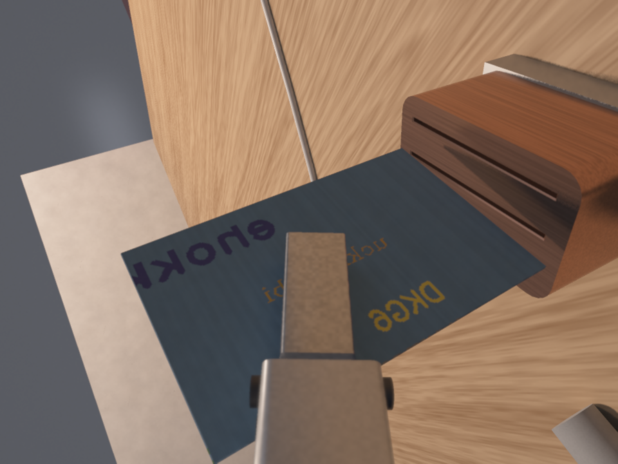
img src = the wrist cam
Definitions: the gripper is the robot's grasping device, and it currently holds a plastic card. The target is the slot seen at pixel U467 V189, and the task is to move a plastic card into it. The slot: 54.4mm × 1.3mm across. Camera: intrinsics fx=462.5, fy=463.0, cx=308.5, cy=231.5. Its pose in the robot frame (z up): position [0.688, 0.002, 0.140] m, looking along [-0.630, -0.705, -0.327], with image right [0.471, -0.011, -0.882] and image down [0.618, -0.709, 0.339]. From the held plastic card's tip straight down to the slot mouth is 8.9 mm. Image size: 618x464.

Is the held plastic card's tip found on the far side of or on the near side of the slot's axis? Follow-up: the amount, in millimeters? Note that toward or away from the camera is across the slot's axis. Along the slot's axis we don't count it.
8.4 mm to the near side
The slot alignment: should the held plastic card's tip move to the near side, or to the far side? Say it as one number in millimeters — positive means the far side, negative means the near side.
8.4
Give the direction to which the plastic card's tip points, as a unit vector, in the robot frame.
[-0.06, -0.03, -1.00]
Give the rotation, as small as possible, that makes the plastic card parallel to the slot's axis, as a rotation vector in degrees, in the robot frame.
[1, -4, 0]
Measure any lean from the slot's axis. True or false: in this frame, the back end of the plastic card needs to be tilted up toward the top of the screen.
True
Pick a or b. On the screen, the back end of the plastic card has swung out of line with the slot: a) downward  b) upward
a
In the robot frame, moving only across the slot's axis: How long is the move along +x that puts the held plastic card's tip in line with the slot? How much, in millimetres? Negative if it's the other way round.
-7.4
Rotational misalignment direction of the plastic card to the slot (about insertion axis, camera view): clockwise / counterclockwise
clockwise
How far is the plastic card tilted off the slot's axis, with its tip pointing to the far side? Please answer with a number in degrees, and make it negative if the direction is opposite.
3
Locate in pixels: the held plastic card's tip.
(465, 200)
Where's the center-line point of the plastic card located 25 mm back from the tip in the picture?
(394, 233)
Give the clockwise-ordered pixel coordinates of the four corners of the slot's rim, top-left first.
(412, 152), (541, 232), (539, 237), (412, 156)
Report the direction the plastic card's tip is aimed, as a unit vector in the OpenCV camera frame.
[0.85, -0.36, 0.38]
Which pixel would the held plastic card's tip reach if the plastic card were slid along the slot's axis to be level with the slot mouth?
(489, 190)
